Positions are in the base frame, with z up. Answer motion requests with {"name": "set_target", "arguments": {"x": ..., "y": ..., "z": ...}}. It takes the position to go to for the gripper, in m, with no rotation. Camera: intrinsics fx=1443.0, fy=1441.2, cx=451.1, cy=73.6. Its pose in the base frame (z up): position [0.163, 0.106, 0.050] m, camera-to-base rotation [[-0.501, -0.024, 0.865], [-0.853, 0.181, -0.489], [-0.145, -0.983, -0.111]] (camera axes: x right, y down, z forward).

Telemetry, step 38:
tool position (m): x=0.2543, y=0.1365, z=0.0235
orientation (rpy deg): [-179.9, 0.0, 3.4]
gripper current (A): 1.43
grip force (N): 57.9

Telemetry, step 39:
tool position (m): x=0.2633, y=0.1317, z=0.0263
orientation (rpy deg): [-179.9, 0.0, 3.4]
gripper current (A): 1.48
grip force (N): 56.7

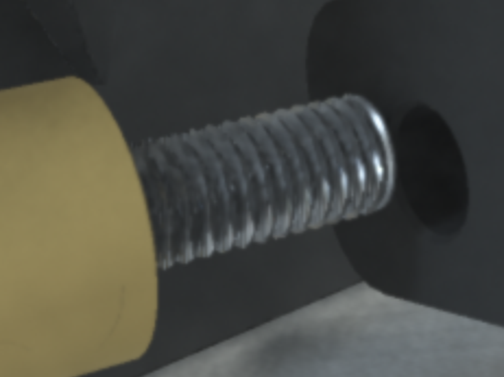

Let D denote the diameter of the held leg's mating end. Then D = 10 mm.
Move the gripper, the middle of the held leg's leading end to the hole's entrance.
{"name": "set_target", "arguments": {"x": 0.2589, "y": 0.1289, "z": 0.0243}}
